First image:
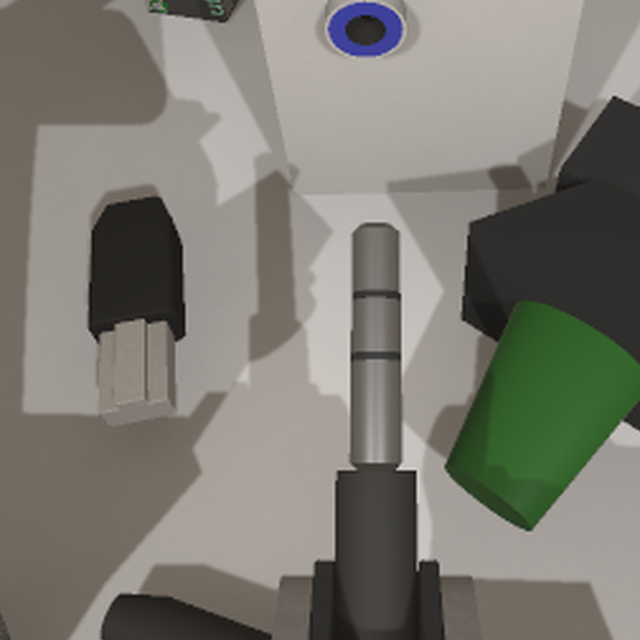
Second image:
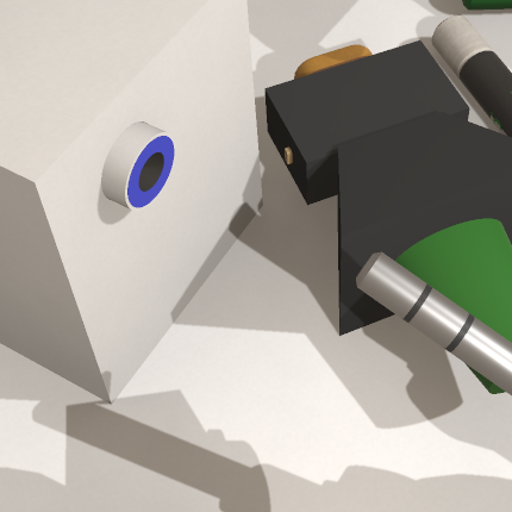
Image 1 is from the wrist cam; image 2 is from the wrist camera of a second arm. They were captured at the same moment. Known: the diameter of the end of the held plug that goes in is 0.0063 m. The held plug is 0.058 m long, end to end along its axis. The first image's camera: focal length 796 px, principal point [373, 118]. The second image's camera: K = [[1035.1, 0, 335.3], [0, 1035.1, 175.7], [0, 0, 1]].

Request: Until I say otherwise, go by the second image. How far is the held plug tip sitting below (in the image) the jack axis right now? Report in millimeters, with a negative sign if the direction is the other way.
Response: -0.5

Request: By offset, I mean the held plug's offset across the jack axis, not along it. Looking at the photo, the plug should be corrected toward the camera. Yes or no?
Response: Yes

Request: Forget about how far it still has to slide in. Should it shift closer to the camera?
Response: Yes

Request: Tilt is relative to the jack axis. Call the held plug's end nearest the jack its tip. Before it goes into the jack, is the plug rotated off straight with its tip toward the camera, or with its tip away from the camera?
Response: It's rotated with its tip toward the camera.

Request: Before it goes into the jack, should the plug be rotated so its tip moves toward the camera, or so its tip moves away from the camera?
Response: It should be rotated so its tip moves away from the camera.

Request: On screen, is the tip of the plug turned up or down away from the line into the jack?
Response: up

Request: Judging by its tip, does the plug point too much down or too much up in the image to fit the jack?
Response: up
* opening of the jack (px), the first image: [365, 30]
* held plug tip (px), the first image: [375, 226]
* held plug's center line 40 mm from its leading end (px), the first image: [376, 566]
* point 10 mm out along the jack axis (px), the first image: [365, 74]
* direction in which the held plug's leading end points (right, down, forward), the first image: [0.00, -0.92, 0.38]
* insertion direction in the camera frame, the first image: [0.00, -0.76, 0.66]
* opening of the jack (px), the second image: [151, 171]
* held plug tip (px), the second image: [364, 265]
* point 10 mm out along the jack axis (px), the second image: [204, 196]
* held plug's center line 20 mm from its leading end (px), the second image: [476, 344]
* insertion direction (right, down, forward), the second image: [-0.87, -0.38, 0.30]
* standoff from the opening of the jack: 37.1 mm
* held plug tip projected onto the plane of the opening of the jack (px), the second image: [157, 171]
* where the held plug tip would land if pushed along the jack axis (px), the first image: [374, 36]

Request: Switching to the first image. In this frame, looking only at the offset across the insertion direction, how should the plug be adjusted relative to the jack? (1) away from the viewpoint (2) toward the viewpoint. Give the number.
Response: 2
